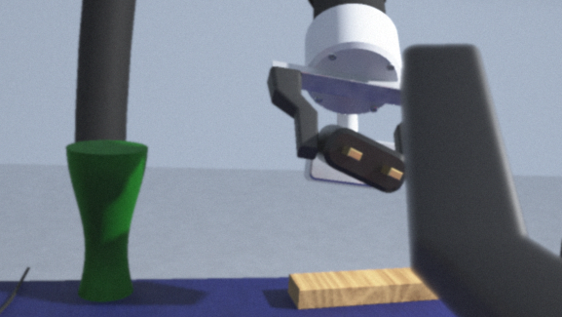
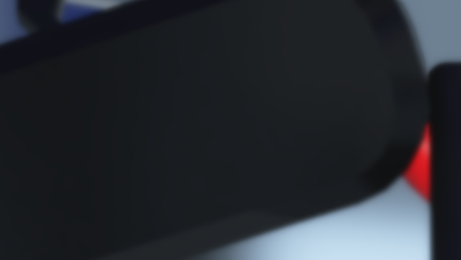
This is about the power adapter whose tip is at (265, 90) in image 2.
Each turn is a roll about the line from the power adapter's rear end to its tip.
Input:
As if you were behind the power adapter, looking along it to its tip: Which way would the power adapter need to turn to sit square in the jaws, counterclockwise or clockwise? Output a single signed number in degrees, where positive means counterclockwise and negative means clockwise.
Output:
-17
